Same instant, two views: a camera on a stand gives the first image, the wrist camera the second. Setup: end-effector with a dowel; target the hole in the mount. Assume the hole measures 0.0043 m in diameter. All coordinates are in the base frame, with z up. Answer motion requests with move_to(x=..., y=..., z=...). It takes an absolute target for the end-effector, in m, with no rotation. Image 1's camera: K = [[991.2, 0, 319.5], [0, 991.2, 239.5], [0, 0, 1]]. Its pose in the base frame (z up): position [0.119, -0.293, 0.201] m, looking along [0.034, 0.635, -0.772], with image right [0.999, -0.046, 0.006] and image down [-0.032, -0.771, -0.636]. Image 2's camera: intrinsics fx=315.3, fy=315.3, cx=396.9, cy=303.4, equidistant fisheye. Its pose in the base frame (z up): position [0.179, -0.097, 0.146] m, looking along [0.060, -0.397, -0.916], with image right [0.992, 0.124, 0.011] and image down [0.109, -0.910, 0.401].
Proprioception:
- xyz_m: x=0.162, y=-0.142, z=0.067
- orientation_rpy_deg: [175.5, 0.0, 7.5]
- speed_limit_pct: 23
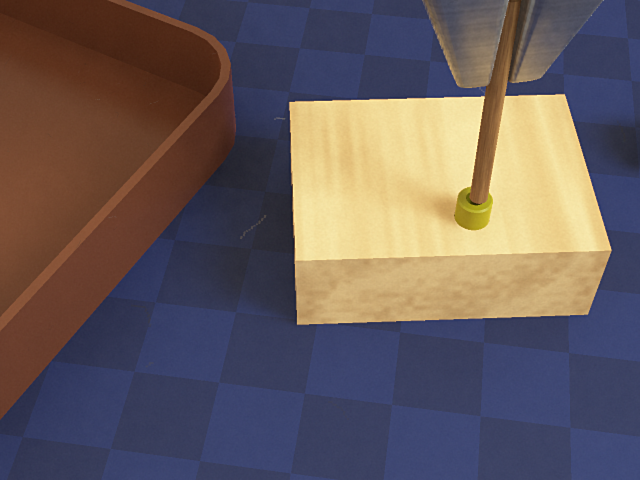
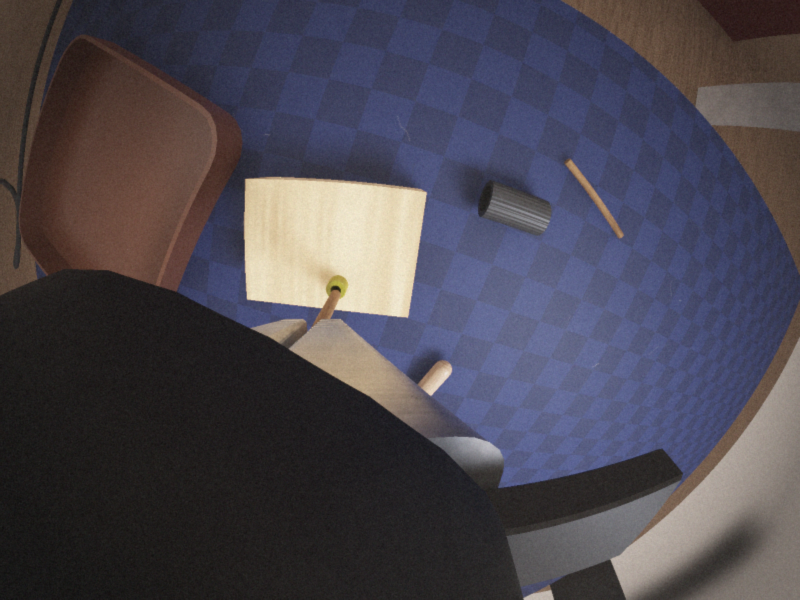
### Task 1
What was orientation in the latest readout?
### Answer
[175.5, 0.0, 7.5]
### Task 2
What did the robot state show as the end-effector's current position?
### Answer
x=0.162, y=-0.142, z=0.067
